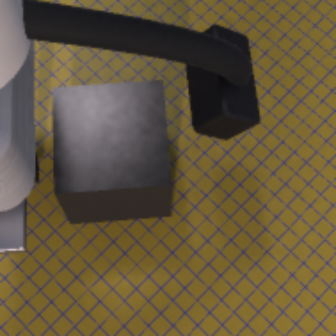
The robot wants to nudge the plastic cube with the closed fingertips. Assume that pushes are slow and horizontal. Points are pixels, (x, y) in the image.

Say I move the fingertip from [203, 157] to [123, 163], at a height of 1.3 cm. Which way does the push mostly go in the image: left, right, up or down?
left

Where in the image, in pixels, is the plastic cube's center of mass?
[114, 155]

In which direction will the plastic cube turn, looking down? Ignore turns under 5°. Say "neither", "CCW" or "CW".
neither
